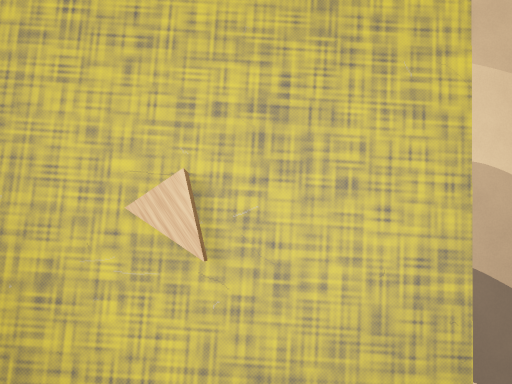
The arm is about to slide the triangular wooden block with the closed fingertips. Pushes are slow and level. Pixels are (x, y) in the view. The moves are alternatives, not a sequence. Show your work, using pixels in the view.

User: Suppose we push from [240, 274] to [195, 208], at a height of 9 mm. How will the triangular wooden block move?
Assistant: Center of mass: [173, 213]
Looking along the push, its line passes 10 mm right of the center of mass.
The fingertip meets that side 69° from head-on, so it slides along it, and the force ends up near the center of mass.
Answer: It slides along with almost no turn.

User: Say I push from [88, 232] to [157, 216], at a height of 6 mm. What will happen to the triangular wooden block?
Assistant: Center of mass: [173, 213]
The line of the push goes through the center of mass.
The fingertip meets that side 43° from head-on, so it slides along it, and the force ends up left of the center of mass.
That turns it clockwise.
Answer: It slides, and turns clockwise by about 15° (seen from above).
